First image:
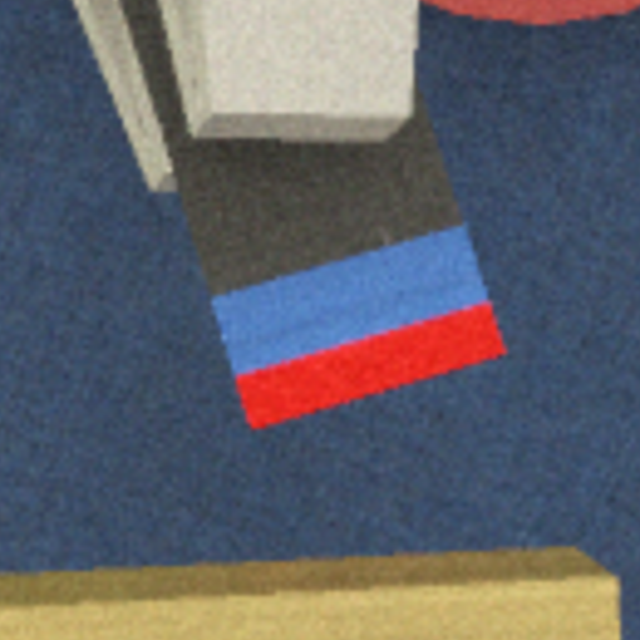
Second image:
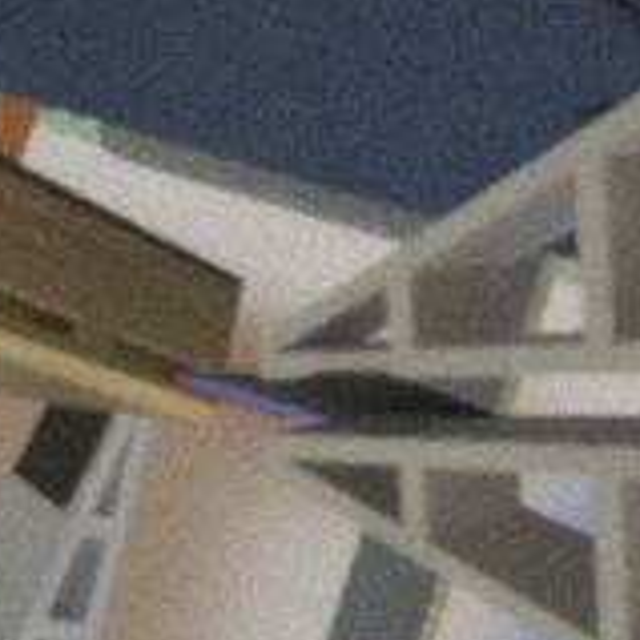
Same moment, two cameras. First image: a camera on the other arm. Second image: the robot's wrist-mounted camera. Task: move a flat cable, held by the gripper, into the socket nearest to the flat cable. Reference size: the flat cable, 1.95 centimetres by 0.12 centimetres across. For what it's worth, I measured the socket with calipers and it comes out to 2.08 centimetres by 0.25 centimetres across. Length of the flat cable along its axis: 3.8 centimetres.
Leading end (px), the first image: (378, 392)
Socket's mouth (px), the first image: (406, 555)
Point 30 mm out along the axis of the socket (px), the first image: (386, 163)
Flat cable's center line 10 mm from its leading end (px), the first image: (338, 263)
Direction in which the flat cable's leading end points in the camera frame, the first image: [0.30, 0.95, -0.05]
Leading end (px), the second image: (221, 395)
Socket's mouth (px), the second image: (165, 363)
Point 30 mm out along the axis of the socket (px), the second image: (356, 384)
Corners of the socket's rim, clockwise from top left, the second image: (114, 333), (216, 373), (212, 391), (109, 352)
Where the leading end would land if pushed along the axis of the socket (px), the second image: (150, 386)
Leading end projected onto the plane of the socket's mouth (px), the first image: (387, 555)
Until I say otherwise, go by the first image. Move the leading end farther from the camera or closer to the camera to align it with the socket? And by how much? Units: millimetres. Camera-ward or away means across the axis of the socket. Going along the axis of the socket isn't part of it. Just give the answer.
4 mm farther
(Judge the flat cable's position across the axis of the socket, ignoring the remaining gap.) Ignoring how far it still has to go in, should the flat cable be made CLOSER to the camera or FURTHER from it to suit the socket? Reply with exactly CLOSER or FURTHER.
FURTHER
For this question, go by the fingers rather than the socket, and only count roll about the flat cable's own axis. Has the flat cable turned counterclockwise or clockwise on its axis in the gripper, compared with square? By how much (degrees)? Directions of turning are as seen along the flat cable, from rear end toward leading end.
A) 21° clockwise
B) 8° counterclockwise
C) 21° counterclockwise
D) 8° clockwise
A
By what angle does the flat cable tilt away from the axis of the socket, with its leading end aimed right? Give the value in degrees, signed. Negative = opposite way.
+14
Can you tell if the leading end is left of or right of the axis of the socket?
Left
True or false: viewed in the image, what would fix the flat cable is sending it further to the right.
True
